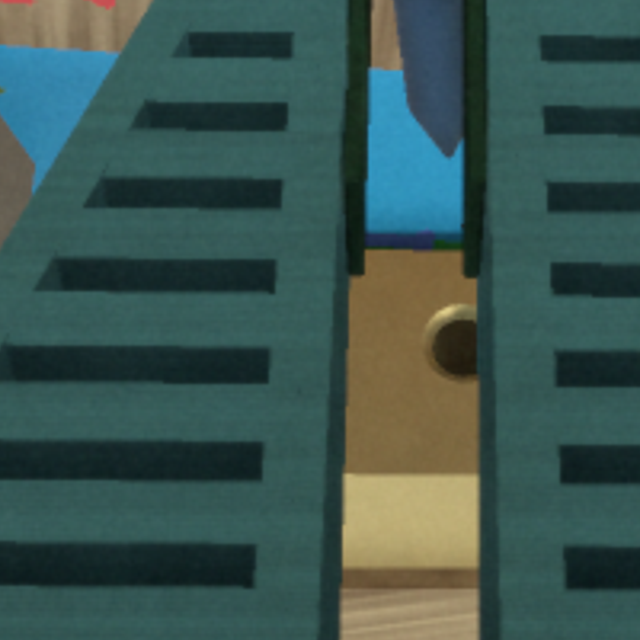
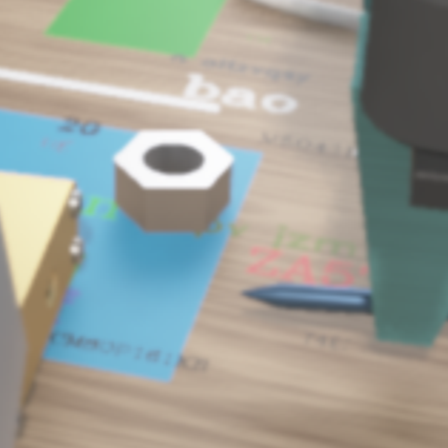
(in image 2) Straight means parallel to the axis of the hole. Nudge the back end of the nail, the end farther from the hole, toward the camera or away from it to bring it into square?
Toward the camera
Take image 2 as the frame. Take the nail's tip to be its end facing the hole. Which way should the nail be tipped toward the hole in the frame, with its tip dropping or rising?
rising
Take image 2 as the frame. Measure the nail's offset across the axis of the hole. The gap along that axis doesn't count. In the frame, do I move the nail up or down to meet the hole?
down
